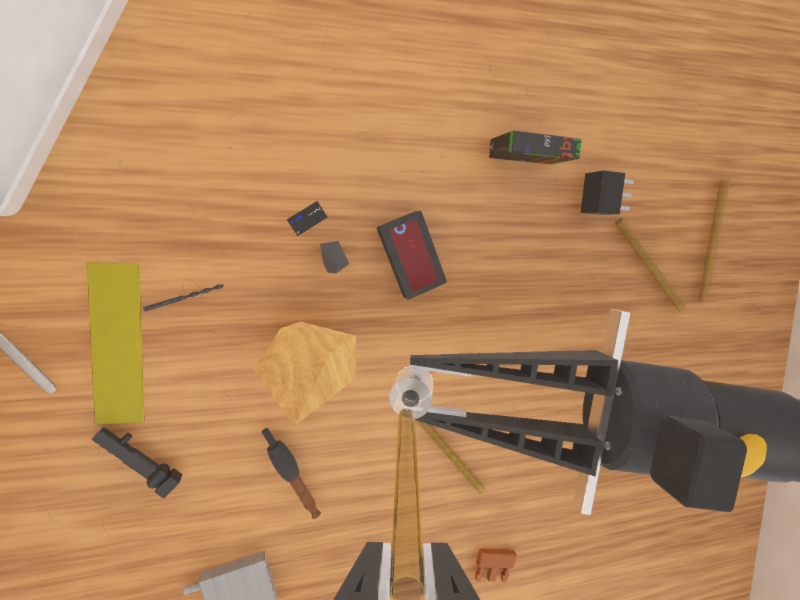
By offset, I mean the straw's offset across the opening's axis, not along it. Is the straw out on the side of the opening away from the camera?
Yes
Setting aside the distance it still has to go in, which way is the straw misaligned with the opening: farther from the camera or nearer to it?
Farther
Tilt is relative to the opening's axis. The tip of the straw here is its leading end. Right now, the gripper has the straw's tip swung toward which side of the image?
Left
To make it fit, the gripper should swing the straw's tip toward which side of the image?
Right
